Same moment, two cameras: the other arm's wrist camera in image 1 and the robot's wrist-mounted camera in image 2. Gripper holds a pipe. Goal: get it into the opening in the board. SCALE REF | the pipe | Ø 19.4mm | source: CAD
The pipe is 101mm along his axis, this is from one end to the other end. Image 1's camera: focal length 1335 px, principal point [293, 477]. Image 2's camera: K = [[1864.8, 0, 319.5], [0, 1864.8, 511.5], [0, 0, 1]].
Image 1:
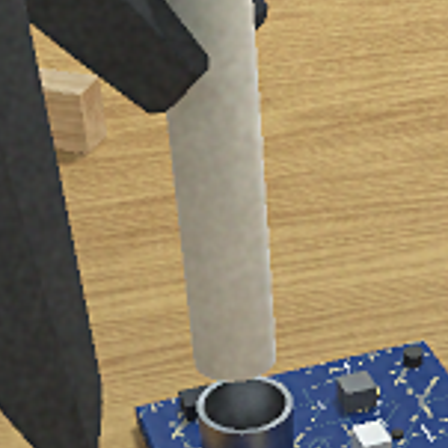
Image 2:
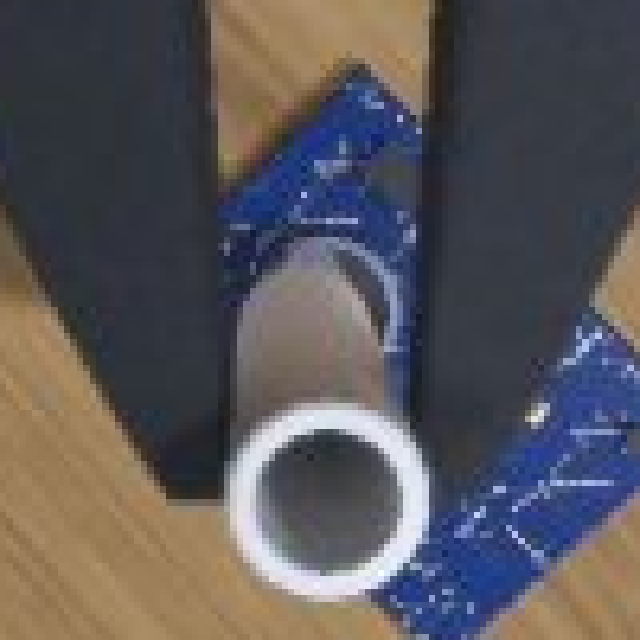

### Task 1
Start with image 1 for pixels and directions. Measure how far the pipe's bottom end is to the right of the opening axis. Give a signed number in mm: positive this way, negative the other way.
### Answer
-1
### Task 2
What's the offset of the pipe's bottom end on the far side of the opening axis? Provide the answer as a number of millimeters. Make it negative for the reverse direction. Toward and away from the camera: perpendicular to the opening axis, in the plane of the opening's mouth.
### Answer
-3
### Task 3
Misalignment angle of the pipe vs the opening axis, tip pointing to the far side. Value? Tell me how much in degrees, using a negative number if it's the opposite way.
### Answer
-3
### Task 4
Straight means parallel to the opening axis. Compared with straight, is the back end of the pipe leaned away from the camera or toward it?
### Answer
Away from the camera
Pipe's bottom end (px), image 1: [235, 358]
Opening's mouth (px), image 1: [244, 403]
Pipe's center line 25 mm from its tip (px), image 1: [226, 264]
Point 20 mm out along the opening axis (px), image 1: [239, 336]
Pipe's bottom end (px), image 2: [304, 330]
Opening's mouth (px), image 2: [324, 311]
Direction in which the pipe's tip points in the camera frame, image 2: [-0.03, -0.25, 0.97]
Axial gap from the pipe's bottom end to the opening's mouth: 15 mm
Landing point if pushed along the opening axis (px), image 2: [305, 311]
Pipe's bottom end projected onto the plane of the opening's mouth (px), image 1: [239, 410]
